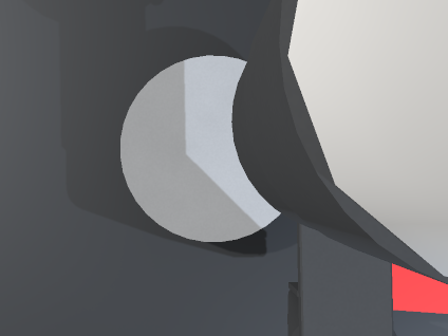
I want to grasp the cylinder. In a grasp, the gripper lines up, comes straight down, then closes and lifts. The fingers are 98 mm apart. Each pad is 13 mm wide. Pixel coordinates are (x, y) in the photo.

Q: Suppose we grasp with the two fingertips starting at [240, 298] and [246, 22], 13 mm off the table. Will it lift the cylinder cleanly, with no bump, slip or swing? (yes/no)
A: yes
